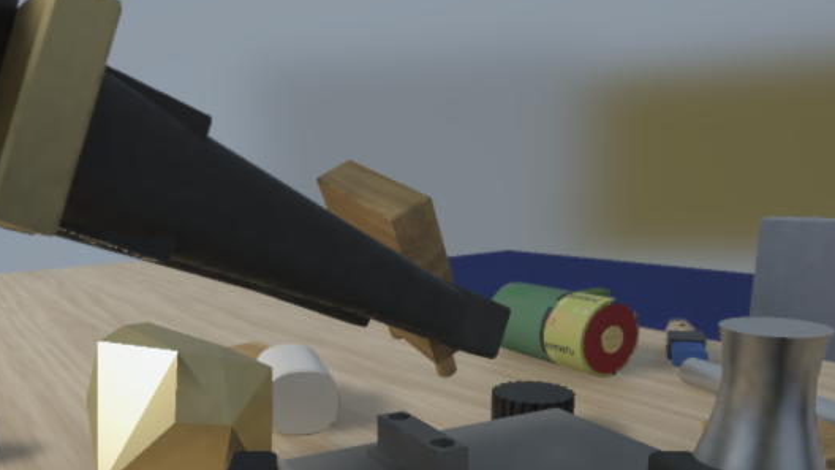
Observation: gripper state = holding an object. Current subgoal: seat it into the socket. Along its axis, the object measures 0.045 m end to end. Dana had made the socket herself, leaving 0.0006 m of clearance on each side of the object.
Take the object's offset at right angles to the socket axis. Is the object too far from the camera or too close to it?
Too far from the camera, by 4.4 mm.
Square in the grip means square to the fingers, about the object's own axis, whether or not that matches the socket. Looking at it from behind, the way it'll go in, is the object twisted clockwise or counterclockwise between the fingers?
clockwise
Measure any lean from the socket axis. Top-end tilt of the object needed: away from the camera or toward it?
The top end needs tilting 26° away from the camera.
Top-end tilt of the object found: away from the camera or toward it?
The top end is tilted 26° toward the camera.
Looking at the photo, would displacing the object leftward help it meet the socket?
Yes
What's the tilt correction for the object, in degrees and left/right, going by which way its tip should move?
14° left
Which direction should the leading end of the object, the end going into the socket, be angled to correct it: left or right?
left
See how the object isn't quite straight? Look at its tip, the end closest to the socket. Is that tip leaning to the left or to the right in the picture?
Right
